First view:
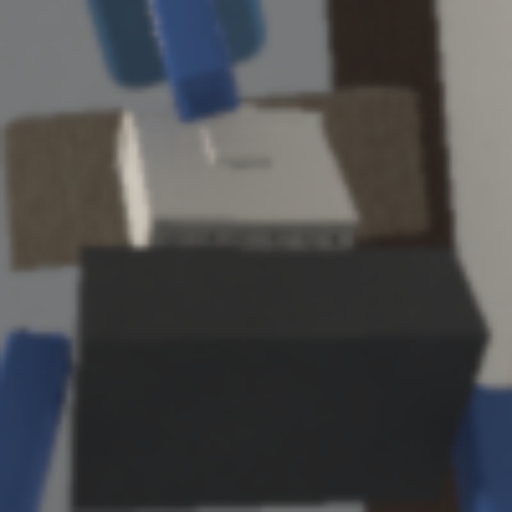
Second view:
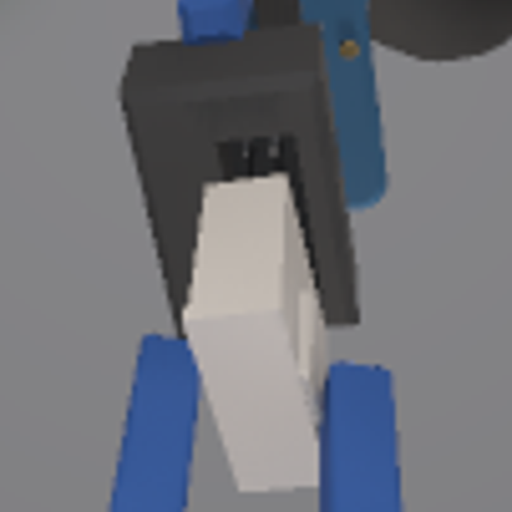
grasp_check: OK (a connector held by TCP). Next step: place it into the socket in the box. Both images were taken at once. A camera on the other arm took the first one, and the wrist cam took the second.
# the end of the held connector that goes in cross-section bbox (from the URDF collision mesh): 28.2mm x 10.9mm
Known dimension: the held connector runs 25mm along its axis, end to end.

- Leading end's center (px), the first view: [250, 252]
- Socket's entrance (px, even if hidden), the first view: [258, 300]
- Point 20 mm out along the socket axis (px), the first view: [239, 196]
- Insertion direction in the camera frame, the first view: [0.13, 0.50, -0.86]
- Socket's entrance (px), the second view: [270, 220]
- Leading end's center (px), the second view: [268, 258]
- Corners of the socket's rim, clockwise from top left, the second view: [215, 142], [294, 133], [321, 293], [247, 300]
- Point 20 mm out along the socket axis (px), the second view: [265, 315]
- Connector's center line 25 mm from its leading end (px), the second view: [259, 405]
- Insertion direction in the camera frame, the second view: [0.06, -0.43, 0.90]
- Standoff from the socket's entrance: 8.6 mm
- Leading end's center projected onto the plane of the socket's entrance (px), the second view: [270, 220]
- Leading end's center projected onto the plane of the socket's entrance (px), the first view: [258, 300]
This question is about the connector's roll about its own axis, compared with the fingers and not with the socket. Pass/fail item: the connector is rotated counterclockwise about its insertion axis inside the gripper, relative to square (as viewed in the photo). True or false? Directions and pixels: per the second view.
True
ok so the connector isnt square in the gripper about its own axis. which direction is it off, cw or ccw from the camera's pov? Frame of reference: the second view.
ccw
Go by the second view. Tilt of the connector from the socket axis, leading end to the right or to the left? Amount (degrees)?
0°
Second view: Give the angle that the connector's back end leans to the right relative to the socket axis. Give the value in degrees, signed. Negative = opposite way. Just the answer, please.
0
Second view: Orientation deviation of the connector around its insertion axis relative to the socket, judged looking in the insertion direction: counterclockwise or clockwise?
counterclockwise
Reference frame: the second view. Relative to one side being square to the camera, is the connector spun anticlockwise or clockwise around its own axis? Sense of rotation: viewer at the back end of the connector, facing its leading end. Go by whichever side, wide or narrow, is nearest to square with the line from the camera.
Anticlockwise
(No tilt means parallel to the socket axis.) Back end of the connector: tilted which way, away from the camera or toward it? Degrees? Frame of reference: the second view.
Away from the camera, 3°
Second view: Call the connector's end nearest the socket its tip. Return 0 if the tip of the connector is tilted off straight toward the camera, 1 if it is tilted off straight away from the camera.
0
